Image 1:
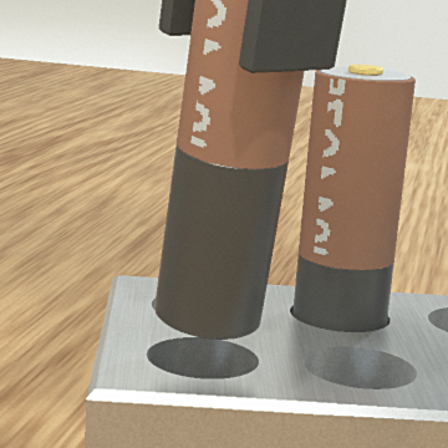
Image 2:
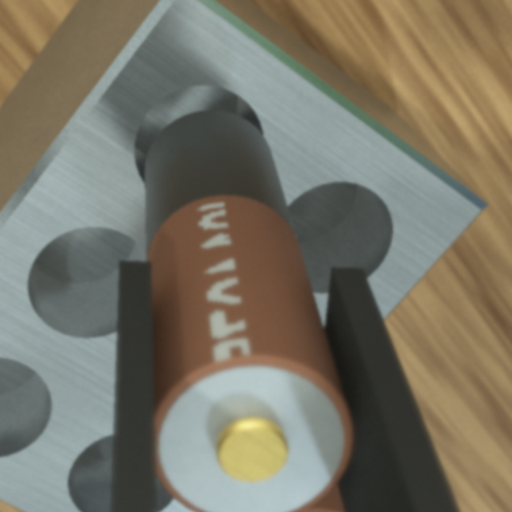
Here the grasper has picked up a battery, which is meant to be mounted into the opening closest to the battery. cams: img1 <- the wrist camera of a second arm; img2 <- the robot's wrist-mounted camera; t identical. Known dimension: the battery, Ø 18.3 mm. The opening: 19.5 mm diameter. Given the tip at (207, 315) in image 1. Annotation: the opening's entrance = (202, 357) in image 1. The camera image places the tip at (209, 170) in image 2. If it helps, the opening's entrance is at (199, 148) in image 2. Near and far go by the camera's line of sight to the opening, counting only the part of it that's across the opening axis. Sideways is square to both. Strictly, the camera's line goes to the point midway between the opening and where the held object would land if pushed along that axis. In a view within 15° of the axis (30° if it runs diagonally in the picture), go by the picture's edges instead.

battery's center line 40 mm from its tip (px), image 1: (242, 89)
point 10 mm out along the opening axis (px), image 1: (206, 302)
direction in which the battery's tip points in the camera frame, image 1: [-0.12, 0.91, 0.39]
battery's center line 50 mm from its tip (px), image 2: (237, 356)
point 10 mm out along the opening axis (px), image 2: (212, 174)
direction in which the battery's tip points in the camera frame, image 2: [0.00, -0.41, 0.91]
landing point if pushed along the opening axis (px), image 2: (199, 150)
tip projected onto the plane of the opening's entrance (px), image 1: (204, 356)

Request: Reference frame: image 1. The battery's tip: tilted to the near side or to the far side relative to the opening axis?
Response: far side

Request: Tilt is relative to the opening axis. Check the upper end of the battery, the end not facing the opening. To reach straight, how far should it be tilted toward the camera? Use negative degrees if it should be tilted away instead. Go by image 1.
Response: -7°

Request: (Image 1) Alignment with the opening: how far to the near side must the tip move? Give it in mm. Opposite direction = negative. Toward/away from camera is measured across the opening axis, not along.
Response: 0.2

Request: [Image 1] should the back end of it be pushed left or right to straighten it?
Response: left
